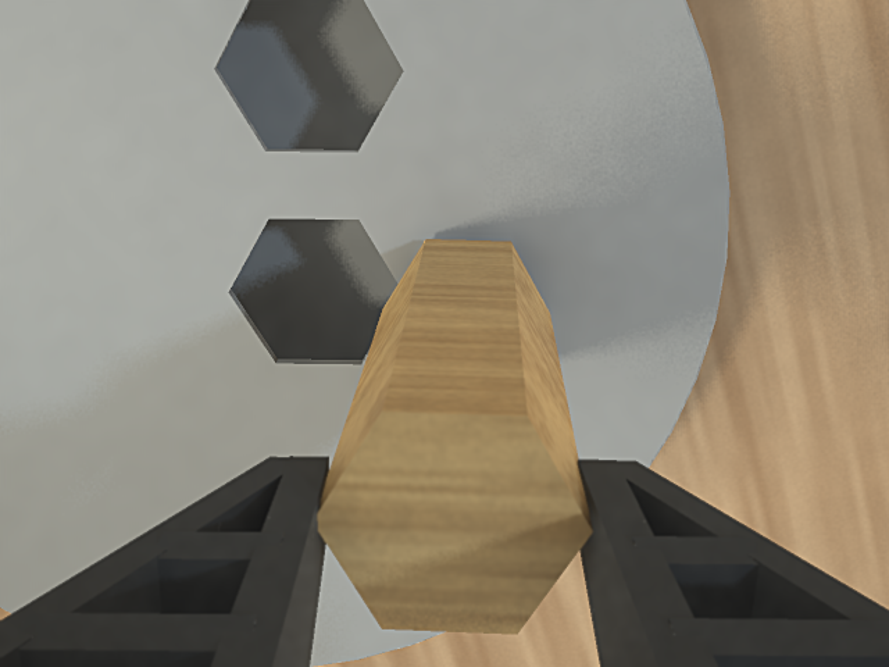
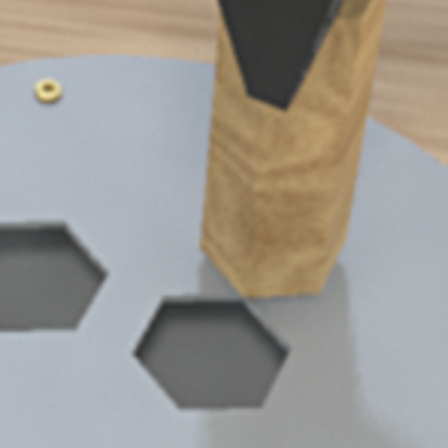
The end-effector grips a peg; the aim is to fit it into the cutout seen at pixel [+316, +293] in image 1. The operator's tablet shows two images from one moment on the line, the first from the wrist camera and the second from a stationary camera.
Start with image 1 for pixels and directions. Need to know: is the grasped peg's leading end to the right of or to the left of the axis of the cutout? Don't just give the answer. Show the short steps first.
Leading end at (466, 310), cutout at (316, 293)
Gap along the axis ≈ 3.0 mm
Pushed straight in, it lands at (466, 303)
Its miss has a component of 149.3 px to the right
Scale that way ≈ 7.69 px/mm
Offset = 149.3 / 7.69 = 19.4 mm
Final answer: right

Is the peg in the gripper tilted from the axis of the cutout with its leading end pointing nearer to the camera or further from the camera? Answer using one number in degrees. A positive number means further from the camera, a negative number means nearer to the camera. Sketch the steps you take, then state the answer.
If it were straight, the peg would be seen about 19° from end-on
It's seen about 17° from end-on
Its back end leans 19 - 17 = 2° nearer to the camera, so its leading end points further from the camera
Final answer: 2

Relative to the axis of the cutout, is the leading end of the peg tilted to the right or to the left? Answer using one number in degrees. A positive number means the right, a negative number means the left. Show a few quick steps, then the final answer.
Leading end at (466, 310)
50 mm back along its center line: (454, 484)
If it were straight, that would be at (475, 510)
The difference has a component of 24.9 px to the left
At about 12.02 px/mm, that's 24.9 / 12.02 = 2.1 mm
Its back end leans asin(2.1 / 50) = 2° that way, so its leading end points to the right
Final answer: 2
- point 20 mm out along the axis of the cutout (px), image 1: (295, 349)
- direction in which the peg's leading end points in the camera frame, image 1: [0.04, -0.31, 0.95]
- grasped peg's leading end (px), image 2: (273, 244)
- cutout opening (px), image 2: (211, 350)
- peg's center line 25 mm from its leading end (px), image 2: (287, 132)
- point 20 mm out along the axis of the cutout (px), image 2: (228, 264)
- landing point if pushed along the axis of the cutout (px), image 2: (270, 256)

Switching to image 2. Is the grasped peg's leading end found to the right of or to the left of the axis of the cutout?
right

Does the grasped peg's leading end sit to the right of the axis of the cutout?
yes

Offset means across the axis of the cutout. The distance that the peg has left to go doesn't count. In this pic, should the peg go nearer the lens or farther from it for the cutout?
Nearer
